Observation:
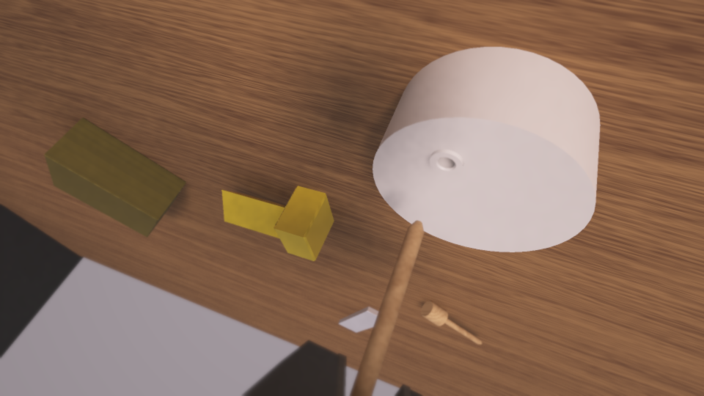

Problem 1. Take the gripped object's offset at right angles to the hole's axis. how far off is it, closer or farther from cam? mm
closer, 0.9 mm
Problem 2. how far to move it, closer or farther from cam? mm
farther, 0.9 mm
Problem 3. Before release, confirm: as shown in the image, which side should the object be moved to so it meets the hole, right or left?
Right
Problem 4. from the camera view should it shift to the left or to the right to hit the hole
to the right
